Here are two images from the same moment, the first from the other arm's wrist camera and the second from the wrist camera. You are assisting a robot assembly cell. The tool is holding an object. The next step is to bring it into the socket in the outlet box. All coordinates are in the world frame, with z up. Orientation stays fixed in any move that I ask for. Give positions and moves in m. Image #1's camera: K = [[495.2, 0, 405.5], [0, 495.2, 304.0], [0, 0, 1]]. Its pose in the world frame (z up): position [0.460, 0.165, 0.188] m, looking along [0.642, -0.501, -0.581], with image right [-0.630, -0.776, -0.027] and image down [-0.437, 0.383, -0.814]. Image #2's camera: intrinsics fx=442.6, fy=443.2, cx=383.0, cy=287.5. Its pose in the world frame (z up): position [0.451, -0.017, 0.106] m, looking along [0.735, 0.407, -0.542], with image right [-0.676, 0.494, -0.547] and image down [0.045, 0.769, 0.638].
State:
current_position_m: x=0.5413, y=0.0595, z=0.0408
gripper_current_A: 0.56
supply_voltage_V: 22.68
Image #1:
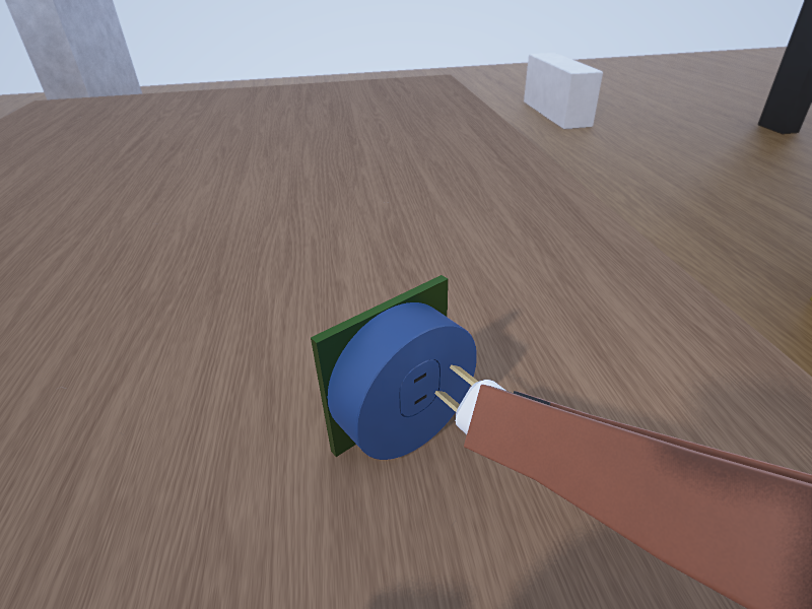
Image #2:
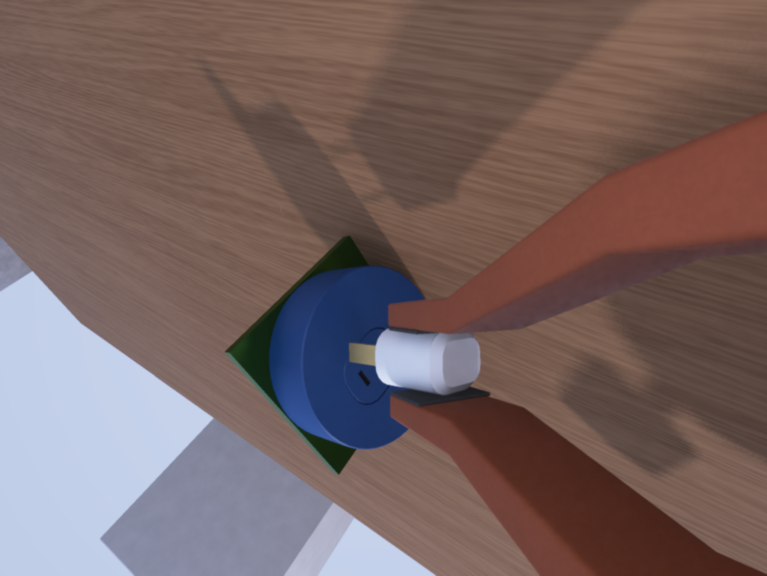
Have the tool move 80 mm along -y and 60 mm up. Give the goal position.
x=0.5413, y=-0.0205, z=0.1008

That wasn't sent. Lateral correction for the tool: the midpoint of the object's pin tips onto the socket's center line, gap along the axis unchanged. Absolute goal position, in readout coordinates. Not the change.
x=0.5413, y=0.0700, z=0.0385
